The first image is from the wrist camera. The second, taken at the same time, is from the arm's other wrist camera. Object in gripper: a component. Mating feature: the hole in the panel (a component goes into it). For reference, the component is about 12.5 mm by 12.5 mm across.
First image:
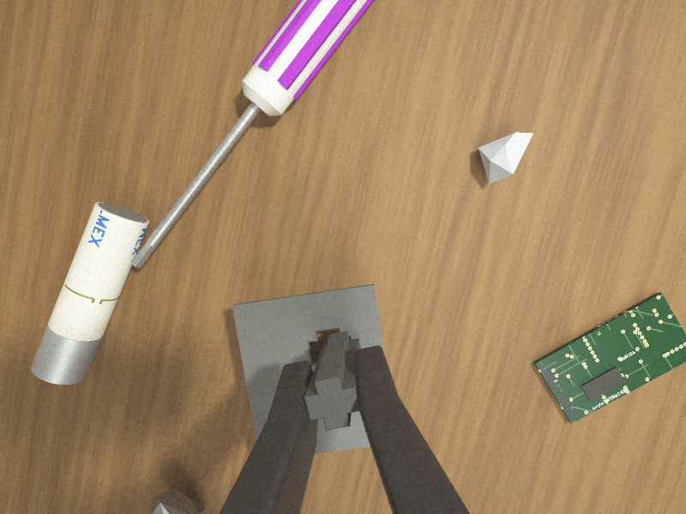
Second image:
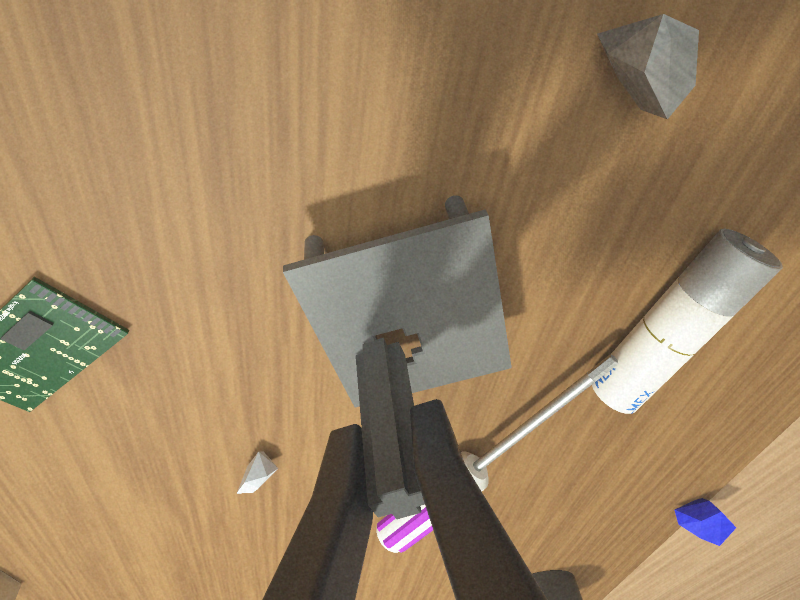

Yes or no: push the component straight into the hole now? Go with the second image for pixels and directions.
No. Twist the component 4° clockwise, as seen from its back end. Shift the component 4.2 mm right. Then guide it straight in.
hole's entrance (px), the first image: [330, 351]
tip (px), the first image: [342, 350]
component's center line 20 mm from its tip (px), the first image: [338, 370]
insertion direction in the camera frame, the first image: [0.05, -0.10, 0.99]
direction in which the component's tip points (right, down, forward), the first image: [0.06, -0.09, 0.99]
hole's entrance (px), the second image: [395, 350]
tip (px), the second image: [380, 354]
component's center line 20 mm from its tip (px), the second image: [388, 414]
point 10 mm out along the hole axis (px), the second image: [399, 378]
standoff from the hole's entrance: 0.2 mm
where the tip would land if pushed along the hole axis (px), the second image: [380, 353]
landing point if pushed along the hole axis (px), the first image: [342, 349]
